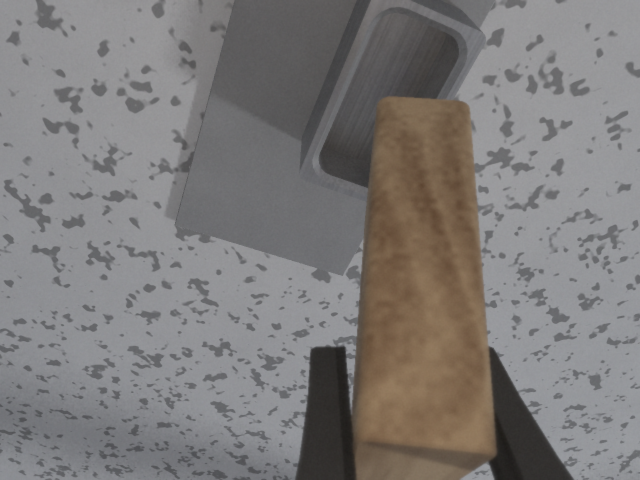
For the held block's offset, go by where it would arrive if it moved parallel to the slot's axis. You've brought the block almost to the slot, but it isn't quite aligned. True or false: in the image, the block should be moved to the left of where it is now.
True
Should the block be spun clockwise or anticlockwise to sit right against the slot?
clockwise
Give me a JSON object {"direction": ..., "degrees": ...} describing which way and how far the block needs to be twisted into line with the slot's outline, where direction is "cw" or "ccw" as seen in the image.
{"direction": "cw", "degrees": 21}
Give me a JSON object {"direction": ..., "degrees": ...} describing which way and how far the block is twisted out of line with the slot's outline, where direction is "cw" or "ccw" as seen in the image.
{"direction": "ccw", "degrees": 21}
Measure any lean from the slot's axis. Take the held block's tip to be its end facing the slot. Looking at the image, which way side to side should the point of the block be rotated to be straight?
Left
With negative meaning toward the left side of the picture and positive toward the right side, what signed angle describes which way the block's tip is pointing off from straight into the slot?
+12°
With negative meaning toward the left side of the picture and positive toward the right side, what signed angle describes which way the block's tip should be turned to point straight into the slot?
-12°
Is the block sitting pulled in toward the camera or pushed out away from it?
Pushed out away from the camera, 1 mm.
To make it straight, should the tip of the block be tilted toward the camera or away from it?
The tip should be tilted 18° away from the camera.
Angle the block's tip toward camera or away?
away
